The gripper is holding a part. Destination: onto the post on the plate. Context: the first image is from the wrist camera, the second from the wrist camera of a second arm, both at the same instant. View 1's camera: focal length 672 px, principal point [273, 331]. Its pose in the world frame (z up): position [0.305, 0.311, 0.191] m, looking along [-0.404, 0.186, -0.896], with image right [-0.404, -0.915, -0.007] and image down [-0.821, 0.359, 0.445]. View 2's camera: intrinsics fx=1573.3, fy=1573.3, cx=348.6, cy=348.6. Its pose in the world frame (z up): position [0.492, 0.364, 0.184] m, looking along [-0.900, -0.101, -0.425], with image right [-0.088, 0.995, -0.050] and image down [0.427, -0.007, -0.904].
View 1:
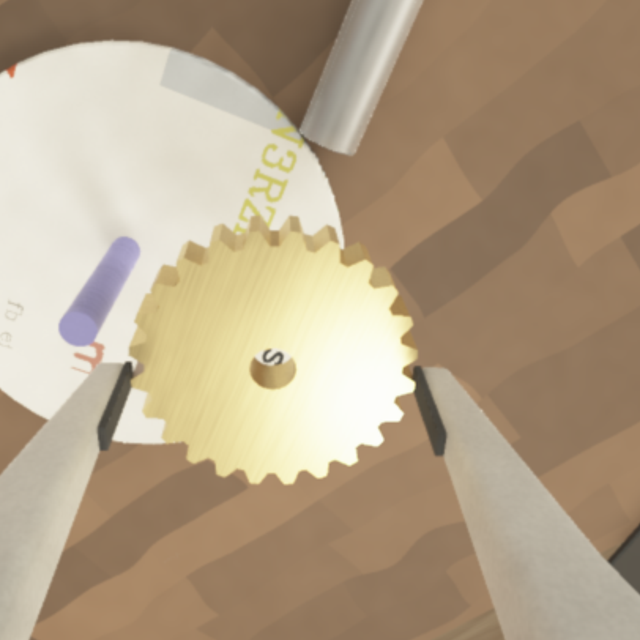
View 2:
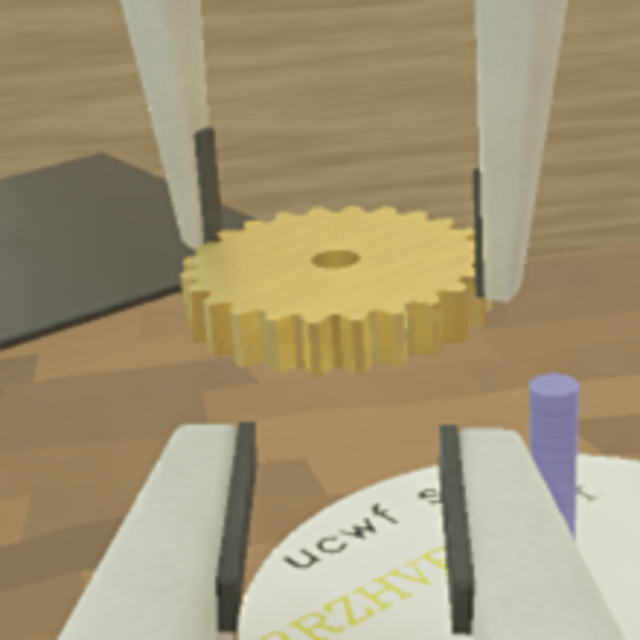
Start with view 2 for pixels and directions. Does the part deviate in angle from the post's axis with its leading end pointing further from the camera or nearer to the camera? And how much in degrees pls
0°
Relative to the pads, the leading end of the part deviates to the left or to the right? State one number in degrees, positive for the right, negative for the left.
0
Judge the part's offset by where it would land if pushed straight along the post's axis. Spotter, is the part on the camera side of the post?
No
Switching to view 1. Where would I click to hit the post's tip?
[77, 329]
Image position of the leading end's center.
[273, 345]
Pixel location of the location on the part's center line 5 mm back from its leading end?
[273, 358]
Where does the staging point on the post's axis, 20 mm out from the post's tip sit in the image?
[46, 381]
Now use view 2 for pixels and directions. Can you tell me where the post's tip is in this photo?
[553, 385]
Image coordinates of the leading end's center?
[338, 309]
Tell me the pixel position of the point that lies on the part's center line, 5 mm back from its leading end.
[336, 281]
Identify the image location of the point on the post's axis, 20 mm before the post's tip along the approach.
[554, 268]
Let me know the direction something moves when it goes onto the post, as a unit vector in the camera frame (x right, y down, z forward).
[0.05, 0.90, 0.42]
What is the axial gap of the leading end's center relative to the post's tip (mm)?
7 mm
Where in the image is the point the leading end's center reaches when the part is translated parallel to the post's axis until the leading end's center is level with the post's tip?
[340, 344]
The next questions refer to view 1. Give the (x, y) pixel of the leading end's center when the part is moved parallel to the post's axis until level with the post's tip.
[273, 330]
